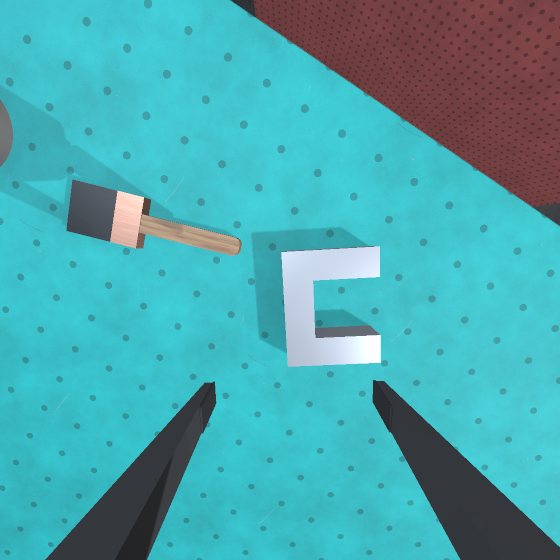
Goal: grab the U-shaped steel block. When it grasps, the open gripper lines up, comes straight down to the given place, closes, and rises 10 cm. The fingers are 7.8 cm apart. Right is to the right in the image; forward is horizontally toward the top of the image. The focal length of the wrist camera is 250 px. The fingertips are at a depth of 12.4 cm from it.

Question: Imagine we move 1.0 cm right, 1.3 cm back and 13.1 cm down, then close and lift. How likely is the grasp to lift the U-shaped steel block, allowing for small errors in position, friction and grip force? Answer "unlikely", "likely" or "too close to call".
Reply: unlikely

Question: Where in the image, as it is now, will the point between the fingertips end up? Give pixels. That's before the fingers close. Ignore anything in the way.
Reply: [299, 328]

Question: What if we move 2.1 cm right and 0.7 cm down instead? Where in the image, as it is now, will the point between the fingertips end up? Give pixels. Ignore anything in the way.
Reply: [332, 384]

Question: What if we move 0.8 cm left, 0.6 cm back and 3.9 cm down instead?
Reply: [279, 364]
